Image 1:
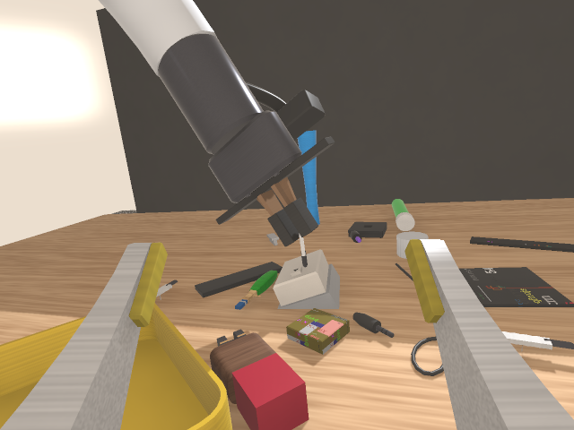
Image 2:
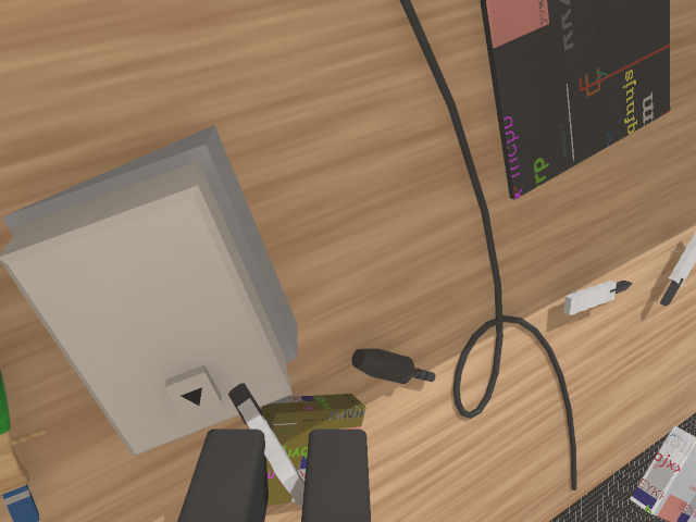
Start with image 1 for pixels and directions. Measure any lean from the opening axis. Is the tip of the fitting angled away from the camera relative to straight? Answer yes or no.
yes

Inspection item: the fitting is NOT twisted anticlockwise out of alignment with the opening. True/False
False

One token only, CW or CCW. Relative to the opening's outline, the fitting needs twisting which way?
CW

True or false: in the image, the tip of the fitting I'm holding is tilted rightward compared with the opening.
False

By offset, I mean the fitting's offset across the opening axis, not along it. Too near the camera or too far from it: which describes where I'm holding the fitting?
Too near the camera.

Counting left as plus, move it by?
8.6 mm

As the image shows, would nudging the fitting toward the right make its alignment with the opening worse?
Yes
